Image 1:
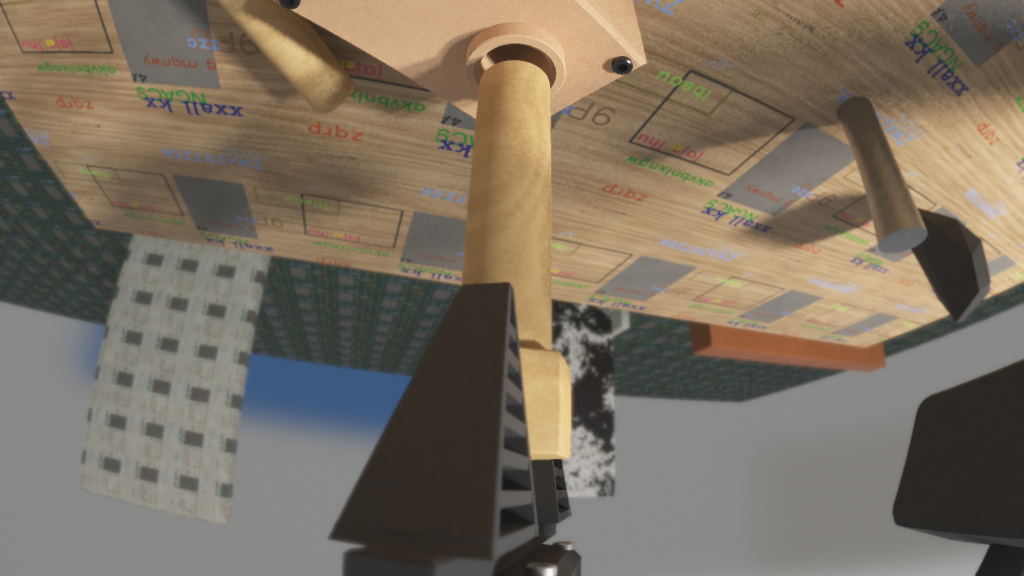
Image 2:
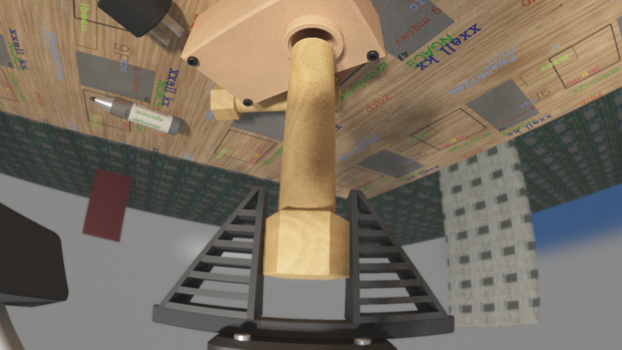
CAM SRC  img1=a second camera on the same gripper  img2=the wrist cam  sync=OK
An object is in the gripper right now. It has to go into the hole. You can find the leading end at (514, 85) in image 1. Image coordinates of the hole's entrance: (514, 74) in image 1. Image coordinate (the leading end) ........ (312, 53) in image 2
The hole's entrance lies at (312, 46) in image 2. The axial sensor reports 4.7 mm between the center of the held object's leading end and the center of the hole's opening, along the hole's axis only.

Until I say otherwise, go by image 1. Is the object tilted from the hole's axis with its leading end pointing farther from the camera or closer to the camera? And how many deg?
0 degrees
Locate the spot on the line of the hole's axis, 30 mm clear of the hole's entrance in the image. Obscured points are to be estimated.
(511, 155)
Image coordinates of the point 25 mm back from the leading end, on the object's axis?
(511, 155)
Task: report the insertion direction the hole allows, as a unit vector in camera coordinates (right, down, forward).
[0.03, -0.92, 0.38]
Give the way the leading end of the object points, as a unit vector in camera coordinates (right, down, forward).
[0.03, -0.93, 0.38]
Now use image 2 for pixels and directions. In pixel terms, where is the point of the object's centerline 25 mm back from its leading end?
(311, 95)
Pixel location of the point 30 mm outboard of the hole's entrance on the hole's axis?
(310, 95)
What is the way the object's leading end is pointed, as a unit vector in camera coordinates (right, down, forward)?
[0.03, -0.92, 0.38]
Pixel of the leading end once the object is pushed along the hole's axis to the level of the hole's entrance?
(313, 46)
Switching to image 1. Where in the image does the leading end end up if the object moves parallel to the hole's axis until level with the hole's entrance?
(515, 74)
